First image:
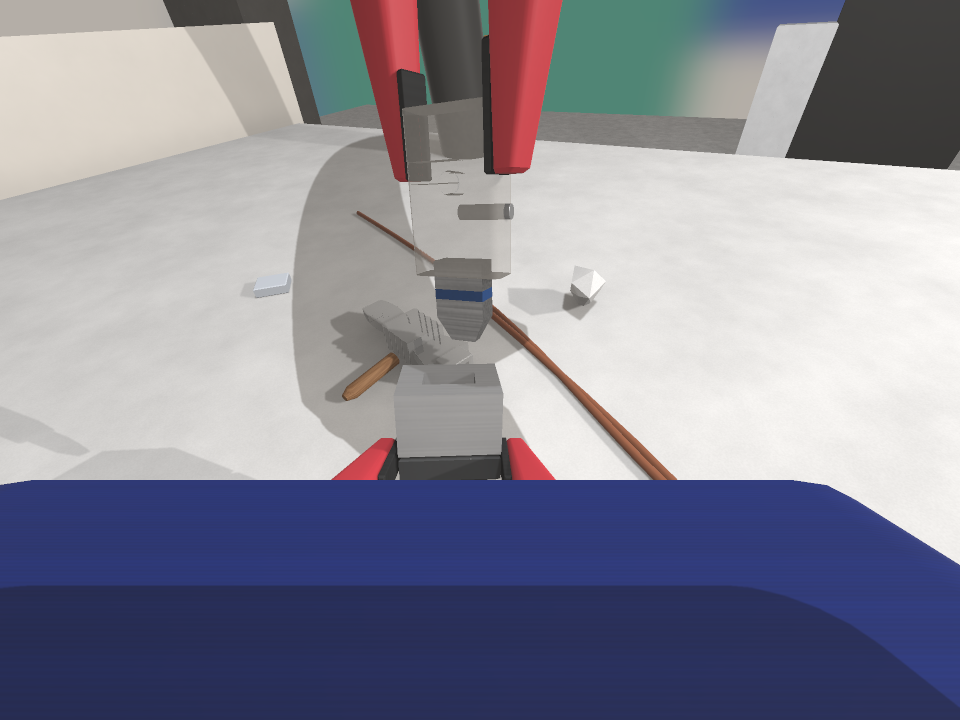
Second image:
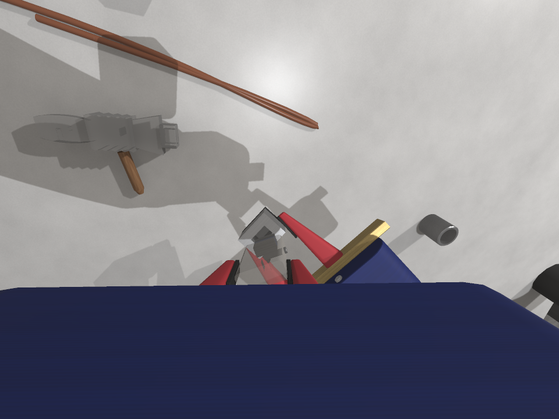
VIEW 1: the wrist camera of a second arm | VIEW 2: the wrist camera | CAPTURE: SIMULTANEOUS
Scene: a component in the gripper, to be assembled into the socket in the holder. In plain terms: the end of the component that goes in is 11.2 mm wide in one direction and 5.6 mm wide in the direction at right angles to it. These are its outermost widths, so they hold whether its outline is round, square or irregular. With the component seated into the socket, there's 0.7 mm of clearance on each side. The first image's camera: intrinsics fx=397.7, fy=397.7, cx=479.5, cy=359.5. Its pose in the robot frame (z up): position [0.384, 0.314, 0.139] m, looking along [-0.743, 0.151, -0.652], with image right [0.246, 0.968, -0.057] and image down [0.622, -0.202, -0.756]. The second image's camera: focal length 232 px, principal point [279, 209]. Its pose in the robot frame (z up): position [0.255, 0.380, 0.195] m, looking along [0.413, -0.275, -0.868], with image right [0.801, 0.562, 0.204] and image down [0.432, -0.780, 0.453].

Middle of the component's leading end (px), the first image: [465, 338]
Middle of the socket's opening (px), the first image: [449, 378]
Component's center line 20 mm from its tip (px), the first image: [462, 249]
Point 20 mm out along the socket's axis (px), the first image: [447, 296]
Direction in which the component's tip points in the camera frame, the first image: [0.03, 0.93, 0.37]
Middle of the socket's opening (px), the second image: [261, 236]
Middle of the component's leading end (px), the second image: [266, 237]
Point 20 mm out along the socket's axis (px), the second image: [259, 246]
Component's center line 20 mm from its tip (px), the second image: [265, 251]
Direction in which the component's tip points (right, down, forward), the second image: [0.00, -0.21, 0.98]
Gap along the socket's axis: 10.4 mm
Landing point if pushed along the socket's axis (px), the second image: [267, 232]
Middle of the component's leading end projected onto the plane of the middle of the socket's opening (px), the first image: [466, 379]
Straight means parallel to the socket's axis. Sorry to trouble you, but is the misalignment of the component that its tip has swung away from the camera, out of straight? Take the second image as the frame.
No
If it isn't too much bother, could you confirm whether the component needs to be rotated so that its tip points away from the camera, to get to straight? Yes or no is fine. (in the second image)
Yes
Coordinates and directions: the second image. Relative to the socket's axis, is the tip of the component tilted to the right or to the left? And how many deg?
0 degrees
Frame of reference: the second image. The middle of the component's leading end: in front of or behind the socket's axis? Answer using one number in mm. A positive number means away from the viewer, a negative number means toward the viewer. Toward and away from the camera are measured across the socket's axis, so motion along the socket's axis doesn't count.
-2.8
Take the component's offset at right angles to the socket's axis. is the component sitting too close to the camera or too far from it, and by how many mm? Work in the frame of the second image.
too close to the camera, 2.8 mm
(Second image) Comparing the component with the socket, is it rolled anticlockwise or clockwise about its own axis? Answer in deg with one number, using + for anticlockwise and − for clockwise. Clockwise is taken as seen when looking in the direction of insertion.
-27
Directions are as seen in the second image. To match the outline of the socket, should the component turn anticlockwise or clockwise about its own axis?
Anticlockwise
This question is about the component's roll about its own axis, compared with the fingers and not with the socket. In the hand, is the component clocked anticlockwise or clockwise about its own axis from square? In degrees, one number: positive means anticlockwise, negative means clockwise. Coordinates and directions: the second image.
19
